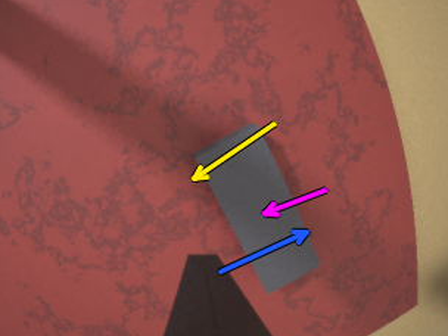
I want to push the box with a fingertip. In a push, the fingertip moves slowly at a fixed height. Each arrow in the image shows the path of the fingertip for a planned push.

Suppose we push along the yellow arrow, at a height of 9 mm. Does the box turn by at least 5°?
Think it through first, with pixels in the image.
The push goes from (274, 123) to (194, 178).
In the image, it goes mostly left.
The center of mass is at (260, 212).
The push's line passes above the center of mass.
Pushing left, above the center of mass, turns it counterclockwise.
Answer: Yes.
